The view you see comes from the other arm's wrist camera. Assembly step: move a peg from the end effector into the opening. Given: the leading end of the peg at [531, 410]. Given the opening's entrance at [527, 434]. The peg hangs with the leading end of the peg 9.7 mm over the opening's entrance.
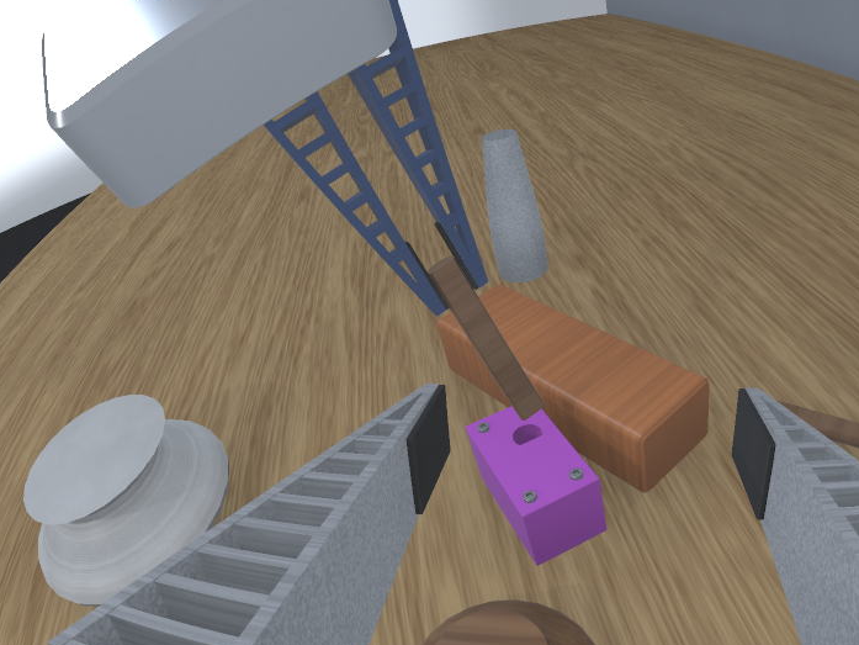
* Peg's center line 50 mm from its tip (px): [457, 291]
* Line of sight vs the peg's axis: 60°
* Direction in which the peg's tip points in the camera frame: [0.44, 0.80, 0.41]
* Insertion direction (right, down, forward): [0.12, 0.82, 0.55]
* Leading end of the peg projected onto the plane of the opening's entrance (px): [536, 430]
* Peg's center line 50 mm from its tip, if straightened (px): [505, 286]
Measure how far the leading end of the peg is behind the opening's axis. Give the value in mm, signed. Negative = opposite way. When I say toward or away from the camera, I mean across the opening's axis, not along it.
+1.1
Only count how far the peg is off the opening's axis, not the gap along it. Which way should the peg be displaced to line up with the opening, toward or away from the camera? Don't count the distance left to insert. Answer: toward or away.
toward
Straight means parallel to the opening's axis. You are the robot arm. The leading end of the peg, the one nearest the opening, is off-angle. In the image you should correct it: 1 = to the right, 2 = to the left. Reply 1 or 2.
2
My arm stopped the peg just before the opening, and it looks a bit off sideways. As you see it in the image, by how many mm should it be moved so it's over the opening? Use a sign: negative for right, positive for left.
+3.4 mm
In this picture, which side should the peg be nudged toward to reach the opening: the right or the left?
It should be nudged toward the left.
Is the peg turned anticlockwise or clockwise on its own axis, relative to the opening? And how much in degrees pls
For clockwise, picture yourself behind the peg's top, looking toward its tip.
Anticlockwise, 1°
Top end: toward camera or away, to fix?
toward
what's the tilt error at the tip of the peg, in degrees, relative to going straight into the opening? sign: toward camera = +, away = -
+10°
